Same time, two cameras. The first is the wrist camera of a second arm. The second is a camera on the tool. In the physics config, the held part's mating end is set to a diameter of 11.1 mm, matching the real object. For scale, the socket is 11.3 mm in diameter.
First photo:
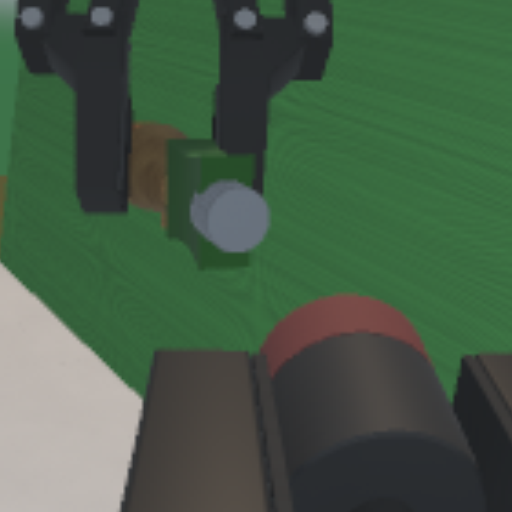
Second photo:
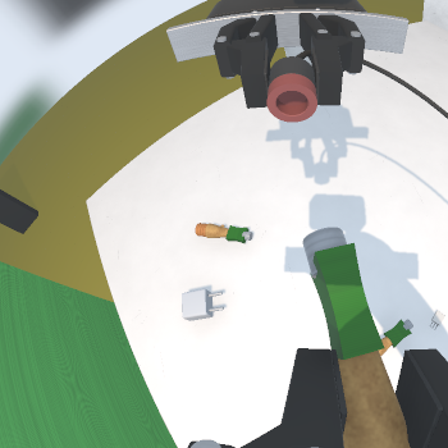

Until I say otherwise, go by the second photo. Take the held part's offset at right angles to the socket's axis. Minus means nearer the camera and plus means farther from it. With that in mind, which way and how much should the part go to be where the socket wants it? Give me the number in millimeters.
-3.6 mm
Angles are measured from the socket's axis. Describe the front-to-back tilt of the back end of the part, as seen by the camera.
Leaning away from the camera
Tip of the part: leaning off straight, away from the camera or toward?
Toward
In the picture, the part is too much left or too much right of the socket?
Too much right
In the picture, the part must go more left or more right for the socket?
More left
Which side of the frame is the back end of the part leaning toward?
Right
